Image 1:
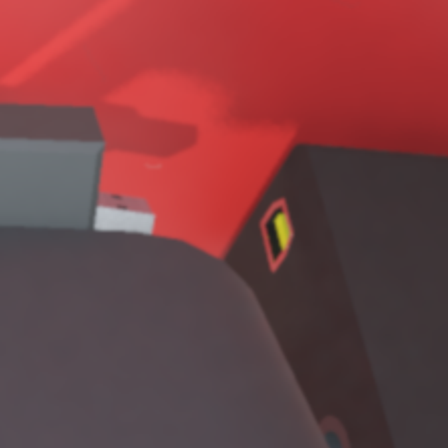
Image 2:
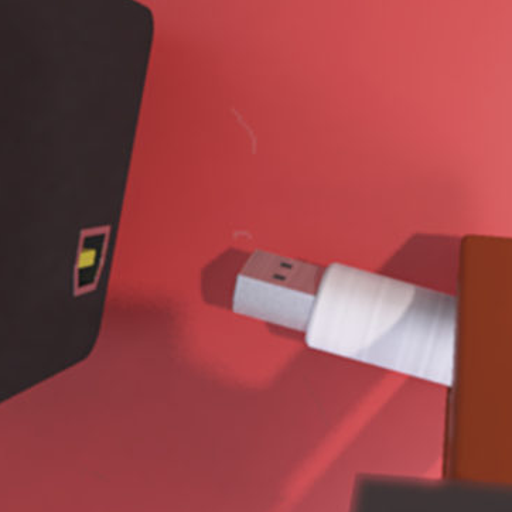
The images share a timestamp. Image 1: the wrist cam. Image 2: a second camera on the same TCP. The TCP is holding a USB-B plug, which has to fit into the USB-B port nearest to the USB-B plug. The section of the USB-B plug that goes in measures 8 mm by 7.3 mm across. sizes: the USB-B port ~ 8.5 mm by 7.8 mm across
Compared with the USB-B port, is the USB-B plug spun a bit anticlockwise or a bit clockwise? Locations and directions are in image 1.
anticlockwise

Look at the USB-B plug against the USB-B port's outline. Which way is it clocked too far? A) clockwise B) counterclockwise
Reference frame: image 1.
B

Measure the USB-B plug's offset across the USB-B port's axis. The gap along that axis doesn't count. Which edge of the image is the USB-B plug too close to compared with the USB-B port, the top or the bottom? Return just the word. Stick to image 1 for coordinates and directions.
bottom

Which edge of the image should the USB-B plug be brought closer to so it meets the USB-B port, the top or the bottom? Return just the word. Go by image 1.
top

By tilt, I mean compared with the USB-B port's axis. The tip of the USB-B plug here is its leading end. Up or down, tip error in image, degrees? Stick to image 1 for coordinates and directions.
Down 3.8°

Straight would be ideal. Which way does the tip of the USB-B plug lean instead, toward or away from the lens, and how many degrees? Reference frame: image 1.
Away from the lens, 5.5°
